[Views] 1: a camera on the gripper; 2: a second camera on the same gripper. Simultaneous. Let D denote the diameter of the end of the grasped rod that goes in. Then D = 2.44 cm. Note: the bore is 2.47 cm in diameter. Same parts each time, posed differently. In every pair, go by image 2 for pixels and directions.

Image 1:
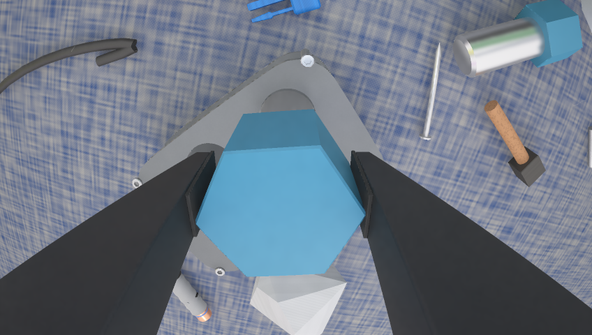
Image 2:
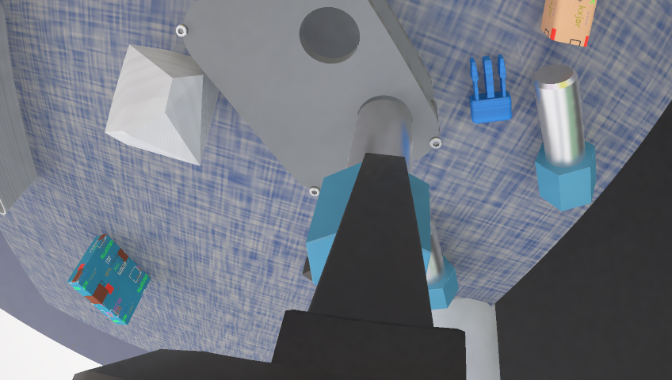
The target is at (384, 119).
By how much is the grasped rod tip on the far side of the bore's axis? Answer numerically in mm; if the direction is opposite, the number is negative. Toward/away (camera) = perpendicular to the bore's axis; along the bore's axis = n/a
0
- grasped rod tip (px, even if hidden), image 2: (384, 121)
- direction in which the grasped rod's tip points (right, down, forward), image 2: [0.16, -0.66, 0.73]
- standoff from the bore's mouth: 2 mm

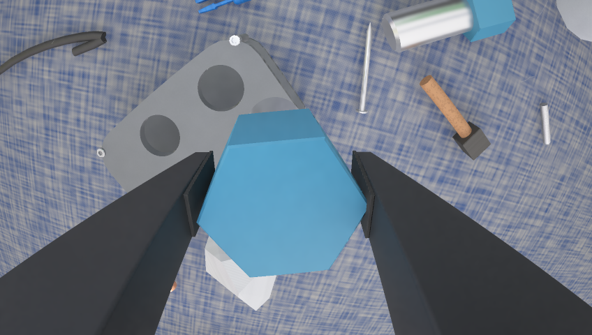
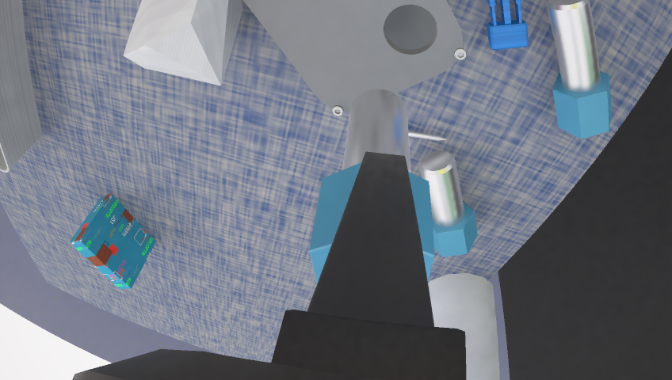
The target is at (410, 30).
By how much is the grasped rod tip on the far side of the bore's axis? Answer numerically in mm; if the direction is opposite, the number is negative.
28
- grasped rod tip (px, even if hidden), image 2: (378, 110)
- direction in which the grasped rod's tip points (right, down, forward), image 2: [0.10, -0.72, 0.68]
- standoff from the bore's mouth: 27 mm

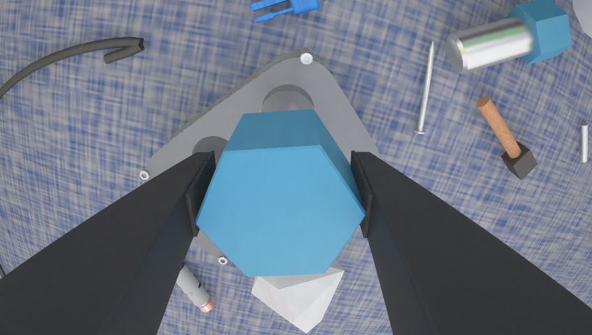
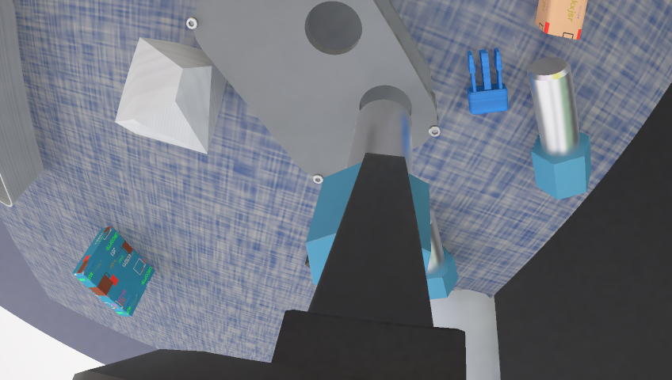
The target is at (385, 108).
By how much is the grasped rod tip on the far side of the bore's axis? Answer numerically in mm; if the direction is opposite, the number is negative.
0
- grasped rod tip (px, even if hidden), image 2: (384, 121)
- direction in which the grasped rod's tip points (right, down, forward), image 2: [0.16, -0.66, 0.73]
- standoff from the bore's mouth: 12 mm

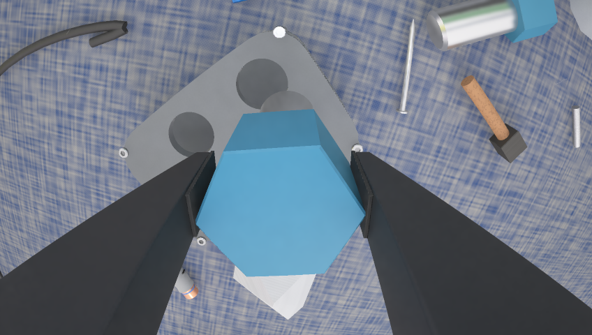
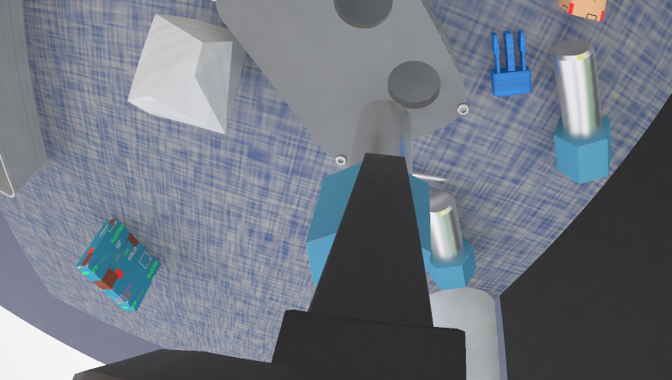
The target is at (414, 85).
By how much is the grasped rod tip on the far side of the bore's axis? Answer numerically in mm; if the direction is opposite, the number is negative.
11
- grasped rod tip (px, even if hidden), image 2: (384, 121)
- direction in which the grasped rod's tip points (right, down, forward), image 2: [0.16, -0.66, 0.73]
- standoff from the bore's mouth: 15 mm

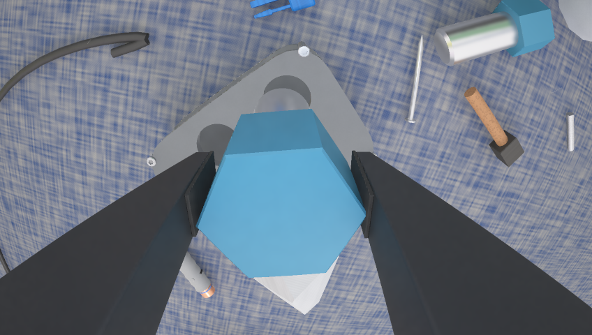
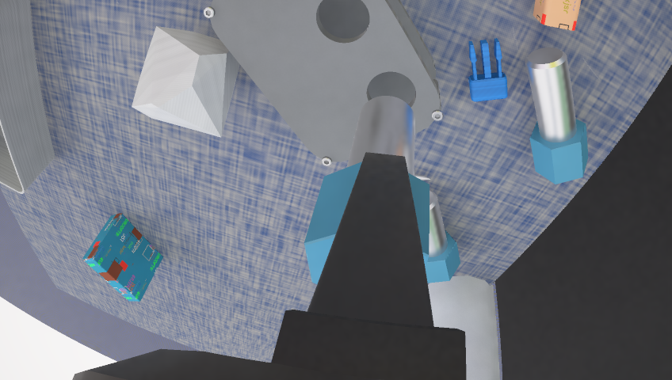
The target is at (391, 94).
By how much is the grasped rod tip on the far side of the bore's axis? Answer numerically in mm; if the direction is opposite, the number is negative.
-2
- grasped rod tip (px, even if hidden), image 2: (387, 117)
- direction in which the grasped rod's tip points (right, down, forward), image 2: [0.18, -0.68, 0.71]
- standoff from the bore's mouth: 26 mm

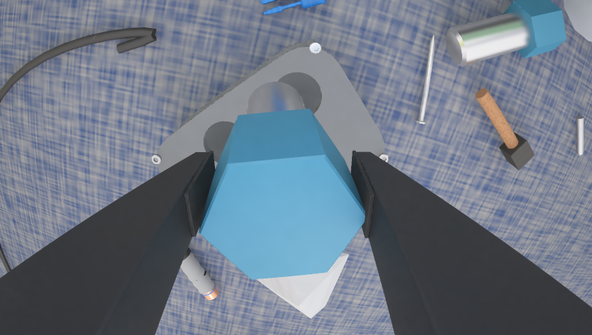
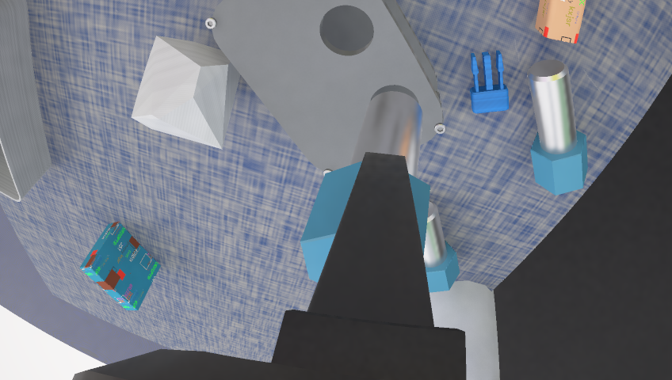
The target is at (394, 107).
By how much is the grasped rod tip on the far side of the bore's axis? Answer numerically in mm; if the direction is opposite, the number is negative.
-9
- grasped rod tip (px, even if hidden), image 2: (395, 113)
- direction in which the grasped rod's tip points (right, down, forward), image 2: [0.23, -0.70, 0.67]
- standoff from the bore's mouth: 22 mm
